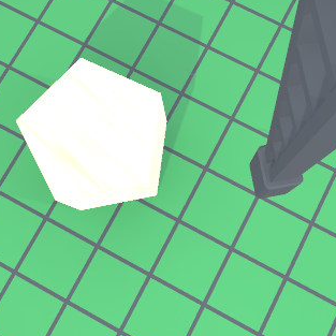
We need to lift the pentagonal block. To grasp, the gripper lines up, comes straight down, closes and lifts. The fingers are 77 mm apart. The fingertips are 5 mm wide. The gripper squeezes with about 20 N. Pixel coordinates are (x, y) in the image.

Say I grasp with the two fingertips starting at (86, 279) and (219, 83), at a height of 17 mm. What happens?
A finger catches its edge, and pushes it aside.
